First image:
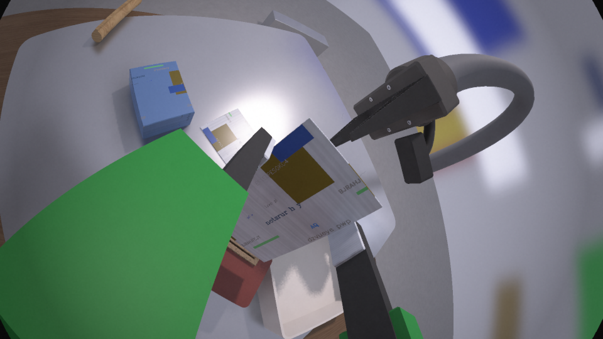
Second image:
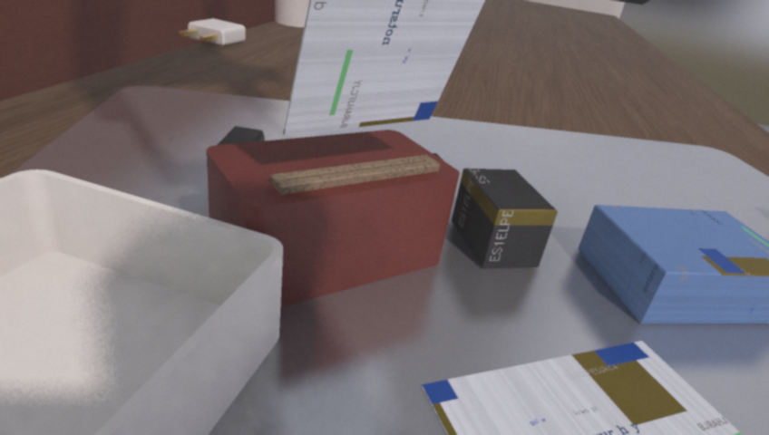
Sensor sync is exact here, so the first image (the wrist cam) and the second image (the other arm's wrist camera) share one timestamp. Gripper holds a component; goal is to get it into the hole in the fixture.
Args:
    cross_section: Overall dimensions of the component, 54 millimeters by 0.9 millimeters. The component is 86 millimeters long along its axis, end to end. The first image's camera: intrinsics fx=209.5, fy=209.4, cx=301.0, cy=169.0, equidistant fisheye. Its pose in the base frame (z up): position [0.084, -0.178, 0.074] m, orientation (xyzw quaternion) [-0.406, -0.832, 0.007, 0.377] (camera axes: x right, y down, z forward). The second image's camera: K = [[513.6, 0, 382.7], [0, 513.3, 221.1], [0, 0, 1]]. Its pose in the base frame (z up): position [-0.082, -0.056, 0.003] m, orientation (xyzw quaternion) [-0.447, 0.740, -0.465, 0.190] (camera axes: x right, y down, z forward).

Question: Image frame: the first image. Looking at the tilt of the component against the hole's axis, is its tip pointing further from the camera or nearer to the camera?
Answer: nearer
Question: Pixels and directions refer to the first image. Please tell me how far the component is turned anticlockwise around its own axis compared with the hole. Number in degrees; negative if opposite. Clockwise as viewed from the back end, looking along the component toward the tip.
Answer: 0
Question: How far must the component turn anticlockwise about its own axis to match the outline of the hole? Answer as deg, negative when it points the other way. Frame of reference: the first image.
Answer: 0
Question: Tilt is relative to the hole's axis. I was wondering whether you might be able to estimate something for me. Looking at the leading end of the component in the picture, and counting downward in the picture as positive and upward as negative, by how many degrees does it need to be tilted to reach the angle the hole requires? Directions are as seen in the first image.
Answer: -14°
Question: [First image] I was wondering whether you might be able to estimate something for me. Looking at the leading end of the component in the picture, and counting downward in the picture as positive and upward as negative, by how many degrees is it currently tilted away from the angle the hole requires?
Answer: +14°
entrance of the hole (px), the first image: (225, 237)
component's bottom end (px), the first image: (233, 239)
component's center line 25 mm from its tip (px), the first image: (257, 225)
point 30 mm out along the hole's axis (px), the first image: (241, 235)
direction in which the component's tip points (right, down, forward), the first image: [-0.74, 0.52, 0.43]
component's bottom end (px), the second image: (361, 126)
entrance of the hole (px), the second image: (361, 168)
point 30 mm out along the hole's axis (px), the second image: (372, 80)
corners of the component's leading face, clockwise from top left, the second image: (287, 133), (424, 118), (426, 120), (288, 135)
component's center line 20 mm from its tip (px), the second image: (379, 75)
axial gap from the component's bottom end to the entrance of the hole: 14.9 mm
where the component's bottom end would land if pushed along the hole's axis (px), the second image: (356, 167)
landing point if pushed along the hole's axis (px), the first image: (225, 239)
